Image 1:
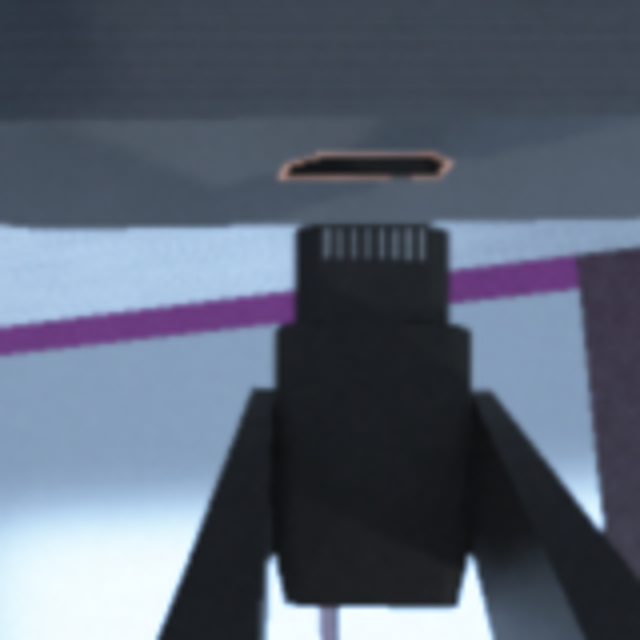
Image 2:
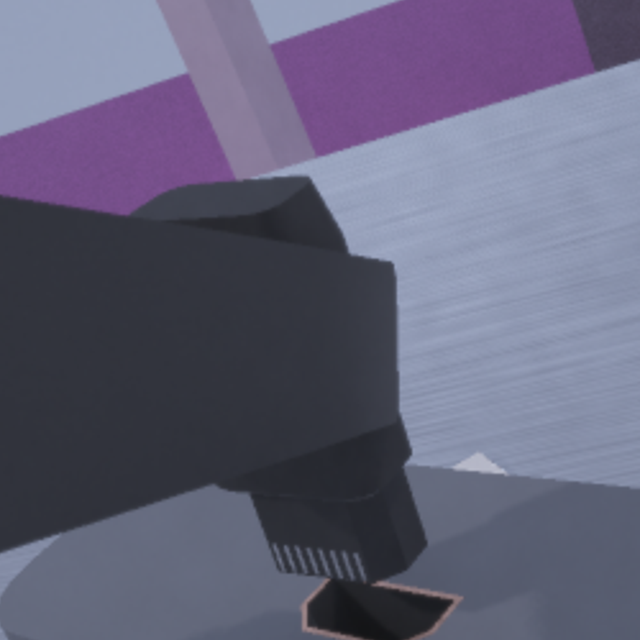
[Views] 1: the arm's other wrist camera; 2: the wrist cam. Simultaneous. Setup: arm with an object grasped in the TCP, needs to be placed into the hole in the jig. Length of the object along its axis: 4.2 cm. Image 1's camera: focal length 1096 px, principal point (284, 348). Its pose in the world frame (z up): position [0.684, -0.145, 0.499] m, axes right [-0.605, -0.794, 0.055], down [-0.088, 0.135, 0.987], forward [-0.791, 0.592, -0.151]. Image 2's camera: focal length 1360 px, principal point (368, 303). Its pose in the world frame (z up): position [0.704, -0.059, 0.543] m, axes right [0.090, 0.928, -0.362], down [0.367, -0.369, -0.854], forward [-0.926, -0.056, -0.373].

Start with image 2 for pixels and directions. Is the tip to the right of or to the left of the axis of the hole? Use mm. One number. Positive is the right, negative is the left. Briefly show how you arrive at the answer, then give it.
Tip at (343, 558), hole at (370, 612)
Gap along the axis ≈ 7.7 mm
Pushed straight in, it lands at (369, 614)
Its miss has a component of 2.3 px to the left
Scale that way ≈ 9.19 px/mm
Offset = 2.3 / 9.19 = 0.3 mm
Answer: -0.3
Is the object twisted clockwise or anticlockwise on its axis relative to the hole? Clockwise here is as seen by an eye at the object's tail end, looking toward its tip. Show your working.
Across its tip, its midline runs from (278, 551) to (412, 566)
Matched to the hole, that would run from (284, 544) to (406, 573)
So it's rolled about 7° anticlockwise
Answer: Anticlockwise
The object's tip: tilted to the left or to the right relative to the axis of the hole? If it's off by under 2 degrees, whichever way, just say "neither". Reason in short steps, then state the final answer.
Tip at (343, 558)
30 mm back along its center line: (256, 311)
If it were straight, that would be at (231, 320)
The difference has a component of 26.5 px to the right
At about 10.15 px/mm, that's 26.5 / 10.15 = 2.6 mm
Its tail end leans asin(2.6 / 30) = 5° that way, so its tip points to the left
Answer: Left
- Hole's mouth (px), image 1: (367, 166)
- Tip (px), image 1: (372, 230)
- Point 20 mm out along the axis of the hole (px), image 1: (379, 335)
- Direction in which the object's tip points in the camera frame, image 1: [0.01, -1.00, 0.10]
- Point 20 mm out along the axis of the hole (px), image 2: (301, 464)
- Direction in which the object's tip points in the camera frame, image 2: [0.28, 0.88, 0.37]
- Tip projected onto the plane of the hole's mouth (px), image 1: (367, 165)
